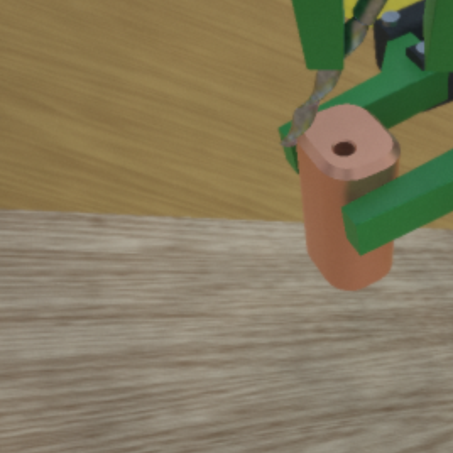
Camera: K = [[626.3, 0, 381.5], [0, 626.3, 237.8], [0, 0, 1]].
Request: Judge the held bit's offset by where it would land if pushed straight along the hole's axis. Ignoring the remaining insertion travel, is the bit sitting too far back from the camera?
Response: No.
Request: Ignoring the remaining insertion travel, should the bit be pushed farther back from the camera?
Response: Yes.
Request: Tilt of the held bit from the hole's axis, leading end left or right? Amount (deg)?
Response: left, 28°
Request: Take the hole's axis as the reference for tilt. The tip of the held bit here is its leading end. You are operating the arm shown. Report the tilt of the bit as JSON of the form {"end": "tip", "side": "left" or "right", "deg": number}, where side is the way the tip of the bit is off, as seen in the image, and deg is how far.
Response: {"end": "tip", "side": "left", "deg": 28}
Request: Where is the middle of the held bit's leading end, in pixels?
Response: (288, 143)
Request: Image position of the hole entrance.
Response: (343, 147)
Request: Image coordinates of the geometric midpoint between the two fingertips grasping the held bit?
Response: (384, 43)
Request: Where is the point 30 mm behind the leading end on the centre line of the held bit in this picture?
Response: (363, 15)
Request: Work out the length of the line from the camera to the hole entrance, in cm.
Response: 12.6 cm
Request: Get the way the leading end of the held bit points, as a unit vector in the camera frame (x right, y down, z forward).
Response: [-0.49, 0.56, 0.67]
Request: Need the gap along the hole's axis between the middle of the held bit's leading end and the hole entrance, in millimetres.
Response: 5.5 mm
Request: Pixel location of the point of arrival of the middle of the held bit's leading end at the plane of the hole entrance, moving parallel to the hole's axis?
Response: (290, 164)
